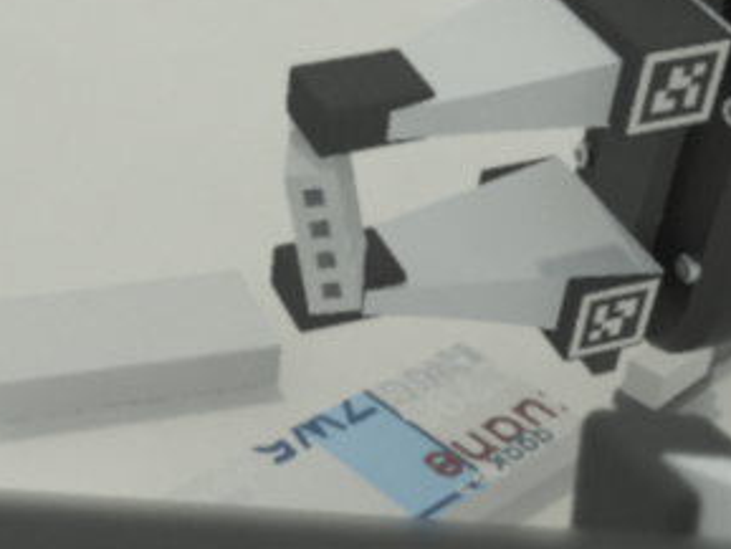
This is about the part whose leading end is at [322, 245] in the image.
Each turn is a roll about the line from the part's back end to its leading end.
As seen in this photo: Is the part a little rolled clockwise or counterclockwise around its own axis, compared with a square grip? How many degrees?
Counterclockwise, 14°
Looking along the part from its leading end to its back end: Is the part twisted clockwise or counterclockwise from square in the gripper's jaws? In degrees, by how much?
Counterclockwise, 14°
